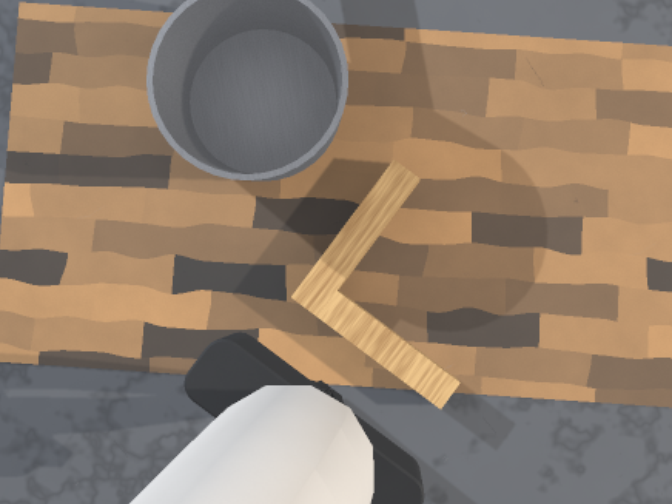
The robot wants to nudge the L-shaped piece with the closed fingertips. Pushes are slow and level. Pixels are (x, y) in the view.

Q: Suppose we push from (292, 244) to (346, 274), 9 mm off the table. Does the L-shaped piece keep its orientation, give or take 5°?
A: Yes.
